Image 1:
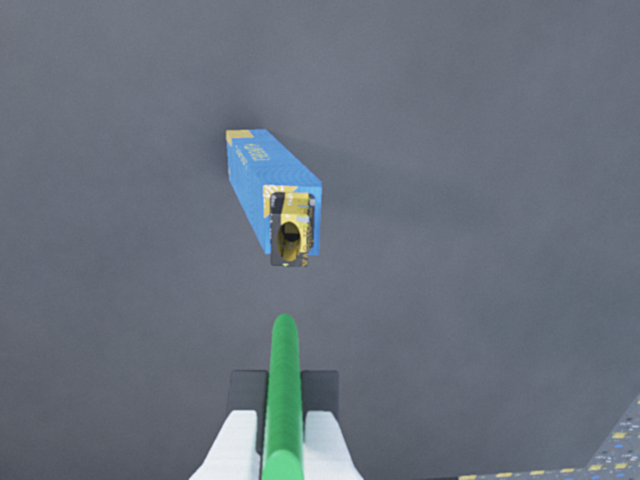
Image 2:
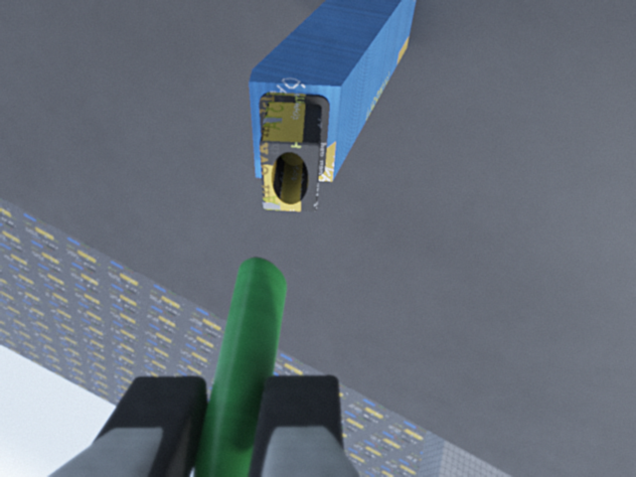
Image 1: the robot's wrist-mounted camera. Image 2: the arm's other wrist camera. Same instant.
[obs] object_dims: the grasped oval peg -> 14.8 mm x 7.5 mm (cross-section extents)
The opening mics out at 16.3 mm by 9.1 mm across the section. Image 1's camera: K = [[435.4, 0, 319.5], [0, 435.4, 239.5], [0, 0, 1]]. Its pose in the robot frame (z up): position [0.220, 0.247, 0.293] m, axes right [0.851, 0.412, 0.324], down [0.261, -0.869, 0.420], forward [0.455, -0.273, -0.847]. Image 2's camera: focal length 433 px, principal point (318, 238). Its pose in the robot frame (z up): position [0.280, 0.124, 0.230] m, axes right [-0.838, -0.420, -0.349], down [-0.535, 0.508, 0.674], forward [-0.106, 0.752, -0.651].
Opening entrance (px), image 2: (290, 179)
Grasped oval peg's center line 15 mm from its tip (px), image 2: (245, 374)
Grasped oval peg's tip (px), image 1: (285, 335)
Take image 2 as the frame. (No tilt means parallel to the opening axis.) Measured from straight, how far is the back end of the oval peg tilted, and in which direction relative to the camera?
11°, away from the camera
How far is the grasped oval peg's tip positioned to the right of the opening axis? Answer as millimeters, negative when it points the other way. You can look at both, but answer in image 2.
-2.8
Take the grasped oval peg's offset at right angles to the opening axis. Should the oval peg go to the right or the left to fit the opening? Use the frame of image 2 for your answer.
It should go to the right.
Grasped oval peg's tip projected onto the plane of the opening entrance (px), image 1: (293, 269)
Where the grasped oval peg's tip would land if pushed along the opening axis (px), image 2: (282, 137)
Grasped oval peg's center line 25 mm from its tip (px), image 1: (284, 385)
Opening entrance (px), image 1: (289, 241)
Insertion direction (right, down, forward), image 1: [0.00, -0.43, 0.90]
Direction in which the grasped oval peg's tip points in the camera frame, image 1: [-0.07, -0.27, 0.96]
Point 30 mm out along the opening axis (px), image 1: (282, 284)
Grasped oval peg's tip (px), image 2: (263, 279)
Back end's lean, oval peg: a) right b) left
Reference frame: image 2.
b
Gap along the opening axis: 39.4 mm
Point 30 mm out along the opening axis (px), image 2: (279, 278)
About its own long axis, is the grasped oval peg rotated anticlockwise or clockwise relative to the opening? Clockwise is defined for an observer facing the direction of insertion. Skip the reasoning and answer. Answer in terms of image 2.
Anticlockwise
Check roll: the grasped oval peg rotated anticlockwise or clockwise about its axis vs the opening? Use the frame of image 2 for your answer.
Anticlockwise
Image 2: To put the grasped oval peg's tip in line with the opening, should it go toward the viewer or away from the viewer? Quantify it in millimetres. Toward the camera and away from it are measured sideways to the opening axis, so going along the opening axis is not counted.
11.6 mm away
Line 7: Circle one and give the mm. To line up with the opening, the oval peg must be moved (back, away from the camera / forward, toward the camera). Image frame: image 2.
Back, away from the camera, 11.6 mm
